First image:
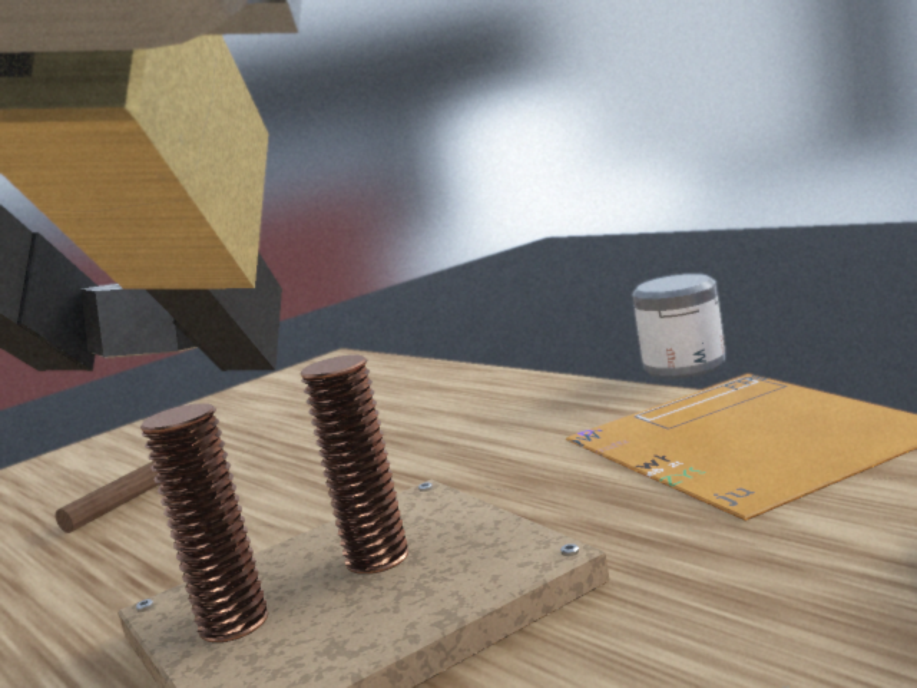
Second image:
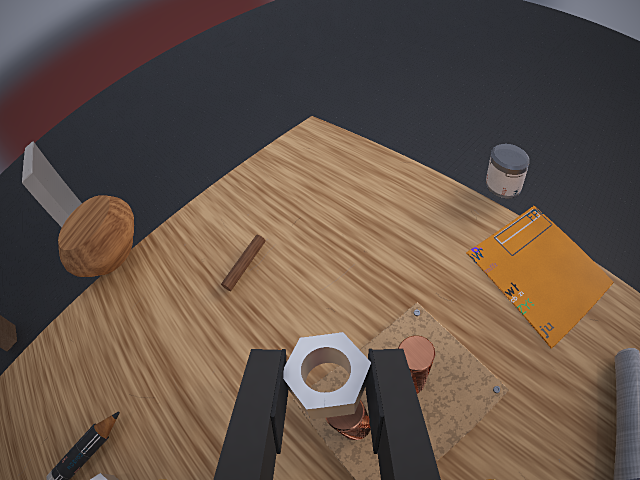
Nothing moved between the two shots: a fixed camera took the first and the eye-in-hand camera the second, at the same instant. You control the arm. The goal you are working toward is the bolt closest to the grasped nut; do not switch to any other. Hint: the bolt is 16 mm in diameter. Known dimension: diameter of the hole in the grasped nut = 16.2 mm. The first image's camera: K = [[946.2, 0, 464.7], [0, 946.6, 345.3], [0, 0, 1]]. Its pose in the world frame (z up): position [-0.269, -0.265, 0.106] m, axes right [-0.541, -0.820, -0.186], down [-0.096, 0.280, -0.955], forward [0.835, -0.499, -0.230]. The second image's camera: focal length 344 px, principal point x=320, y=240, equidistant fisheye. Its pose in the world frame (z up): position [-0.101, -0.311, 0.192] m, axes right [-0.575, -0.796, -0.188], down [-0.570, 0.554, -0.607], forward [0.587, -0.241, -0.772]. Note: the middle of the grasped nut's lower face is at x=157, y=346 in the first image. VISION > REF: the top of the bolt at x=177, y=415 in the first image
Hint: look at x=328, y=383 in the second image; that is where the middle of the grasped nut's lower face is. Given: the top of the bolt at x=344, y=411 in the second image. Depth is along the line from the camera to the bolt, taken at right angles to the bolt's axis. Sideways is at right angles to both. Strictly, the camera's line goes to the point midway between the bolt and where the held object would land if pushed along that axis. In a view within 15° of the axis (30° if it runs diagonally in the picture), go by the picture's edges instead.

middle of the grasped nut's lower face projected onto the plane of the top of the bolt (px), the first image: x=173, y=405
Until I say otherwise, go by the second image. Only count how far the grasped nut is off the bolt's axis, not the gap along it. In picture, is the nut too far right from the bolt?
No
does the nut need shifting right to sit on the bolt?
yes
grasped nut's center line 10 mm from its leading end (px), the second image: x=326, y=373
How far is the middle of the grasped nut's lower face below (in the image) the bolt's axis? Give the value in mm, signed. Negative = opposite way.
-8.3
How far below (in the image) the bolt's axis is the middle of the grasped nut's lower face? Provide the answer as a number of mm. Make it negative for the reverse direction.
-8.3
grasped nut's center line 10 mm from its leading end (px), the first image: x=151, y=300
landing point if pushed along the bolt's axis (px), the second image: x=334, y=391
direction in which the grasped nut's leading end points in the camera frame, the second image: [0.08, 0.69, 0.72]
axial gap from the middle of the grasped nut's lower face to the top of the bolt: 13.6 mm
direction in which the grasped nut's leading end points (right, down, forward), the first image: [0.07, 0.99, 0.14]
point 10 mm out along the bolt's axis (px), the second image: x=340, y=406
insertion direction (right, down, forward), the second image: [0.19, 0.61, 0.77]
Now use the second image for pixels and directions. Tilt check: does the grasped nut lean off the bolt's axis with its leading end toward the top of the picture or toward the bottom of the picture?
down
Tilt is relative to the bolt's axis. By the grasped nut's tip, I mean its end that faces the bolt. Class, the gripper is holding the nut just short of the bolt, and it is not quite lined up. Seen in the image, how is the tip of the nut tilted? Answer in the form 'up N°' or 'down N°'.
down 6°
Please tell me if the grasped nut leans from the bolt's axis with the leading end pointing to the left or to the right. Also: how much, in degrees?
left, 6 deg
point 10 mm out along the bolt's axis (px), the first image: x=165, y=369
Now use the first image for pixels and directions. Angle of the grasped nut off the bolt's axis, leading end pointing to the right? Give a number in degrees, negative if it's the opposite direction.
-8
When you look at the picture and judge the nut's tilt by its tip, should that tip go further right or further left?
The tip should go further right.
